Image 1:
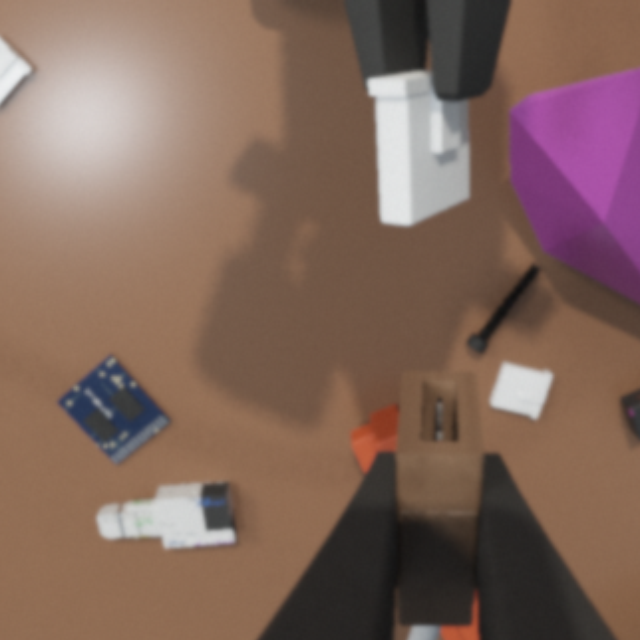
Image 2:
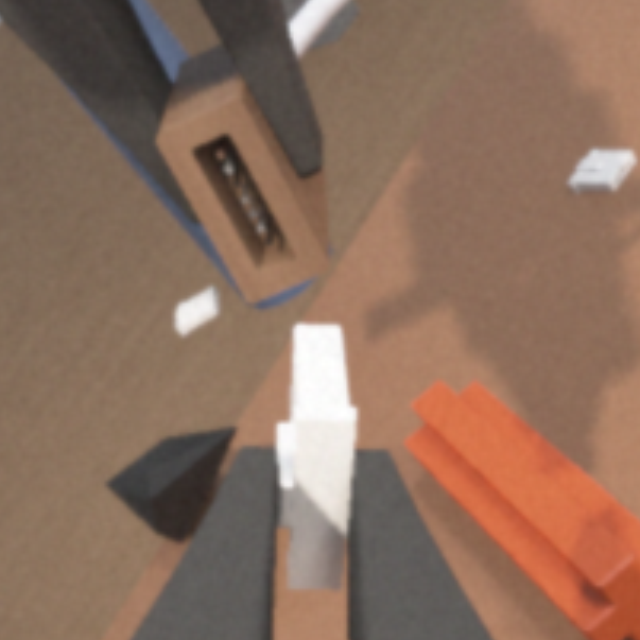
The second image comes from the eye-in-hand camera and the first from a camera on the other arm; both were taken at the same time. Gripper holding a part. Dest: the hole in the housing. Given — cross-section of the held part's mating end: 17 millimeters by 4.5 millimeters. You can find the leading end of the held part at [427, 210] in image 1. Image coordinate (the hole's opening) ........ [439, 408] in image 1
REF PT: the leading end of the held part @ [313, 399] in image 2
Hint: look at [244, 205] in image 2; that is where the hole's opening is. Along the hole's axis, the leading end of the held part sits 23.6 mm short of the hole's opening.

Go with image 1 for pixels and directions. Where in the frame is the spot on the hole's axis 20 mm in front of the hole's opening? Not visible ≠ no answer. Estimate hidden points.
[442, 265]
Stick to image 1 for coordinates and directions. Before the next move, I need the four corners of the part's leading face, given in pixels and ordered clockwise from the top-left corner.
[380, 223], [442, 195], [470, 199], [410, 226]
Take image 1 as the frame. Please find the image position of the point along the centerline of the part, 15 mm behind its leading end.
[424, 101]
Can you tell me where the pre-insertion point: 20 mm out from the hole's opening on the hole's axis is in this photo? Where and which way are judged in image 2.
[236, 283]
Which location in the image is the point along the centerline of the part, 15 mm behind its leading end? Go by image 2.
[318, 484]
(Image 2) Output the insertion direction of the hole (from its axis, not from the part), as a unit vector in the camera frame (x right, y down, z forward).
[0.03, -0.58, 0.82]
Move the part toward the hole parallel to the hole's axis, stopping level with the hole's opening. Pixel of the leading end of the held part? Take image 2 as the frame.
[312, 293]
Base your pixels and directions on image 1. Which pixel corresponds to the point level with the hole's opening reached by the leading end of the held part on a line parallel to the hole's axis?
[425, 365]
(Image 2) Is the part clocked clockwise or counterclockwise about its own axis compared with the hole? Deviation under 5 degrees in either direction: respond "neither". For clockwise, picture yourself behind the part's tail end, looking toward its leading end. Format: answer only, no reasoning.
clockwise
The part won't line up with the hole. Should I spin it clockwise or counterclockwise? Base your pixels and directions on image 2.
Spin it 28° counterclockwise.
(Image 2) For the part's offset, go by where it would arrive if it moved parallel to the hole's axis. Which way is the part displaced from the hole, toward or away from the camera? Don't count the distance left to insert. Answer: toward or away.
away
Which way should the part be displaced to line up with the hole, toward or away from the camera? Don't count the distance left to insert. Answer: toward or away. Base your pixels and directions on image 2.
toward
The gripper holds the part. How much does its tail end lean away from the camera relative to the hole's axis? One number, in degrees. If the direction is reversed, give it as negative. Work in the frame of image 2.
-1
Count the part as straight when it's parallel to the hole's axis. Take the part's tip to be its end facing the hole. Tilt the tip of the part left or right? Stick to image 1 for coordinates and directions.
Left
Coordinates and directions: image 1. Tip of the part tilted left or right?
Right
